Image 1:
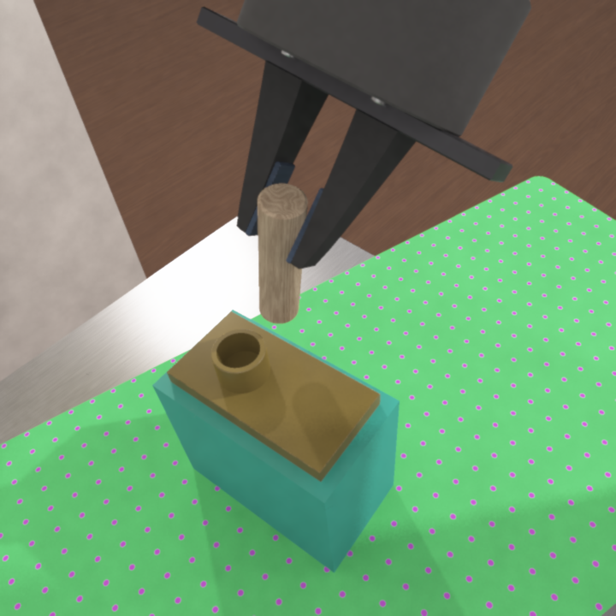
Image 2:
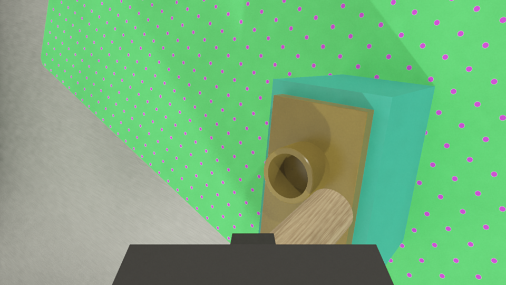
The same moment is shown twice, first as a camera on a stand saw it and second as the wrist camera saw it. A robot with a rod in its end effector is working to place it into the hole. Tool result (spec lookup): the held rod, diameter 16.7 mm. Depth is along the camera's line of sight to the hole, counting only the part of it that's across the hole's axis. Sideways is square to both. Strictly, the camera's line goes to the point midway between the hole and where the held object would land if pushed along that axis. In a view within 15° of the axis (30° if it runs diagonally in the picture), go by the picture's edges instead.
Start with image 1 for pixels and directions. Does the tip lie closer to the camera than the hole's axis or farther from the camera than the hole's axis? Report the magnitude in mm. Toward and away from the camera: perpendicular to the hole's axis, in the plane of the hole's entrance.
Farther, 12 mm

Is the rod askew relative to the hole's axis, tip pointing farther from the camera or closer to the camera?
Farther

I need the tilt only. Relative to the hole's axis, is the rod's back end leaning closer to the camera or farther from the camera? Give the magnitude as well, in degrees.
Closer, 8°

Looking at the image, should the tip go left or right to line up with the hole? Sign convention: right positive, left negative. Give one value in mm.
-20

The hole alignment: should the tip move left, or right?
Left
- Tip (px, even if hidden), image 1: x=278, y=308
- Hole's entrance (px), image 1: x=238, y=350
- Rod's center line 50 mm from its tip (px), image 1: x=281, y=227
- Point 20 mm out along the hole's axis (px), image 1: x=229, y=318
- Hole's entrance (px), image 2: x=287, y=176
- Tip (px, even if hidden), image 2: x=331, y=208
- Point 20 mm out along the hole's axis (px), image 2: x=258, y=189
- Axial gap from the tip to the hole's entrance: 7 mm
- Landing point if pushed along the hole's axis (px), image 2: x=339, y=203
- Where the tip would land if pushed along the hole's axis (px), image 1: x=280, y=318

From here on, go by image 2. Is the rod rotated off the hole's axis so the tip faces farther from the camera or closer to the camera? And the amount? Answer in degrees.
Closer, 7°
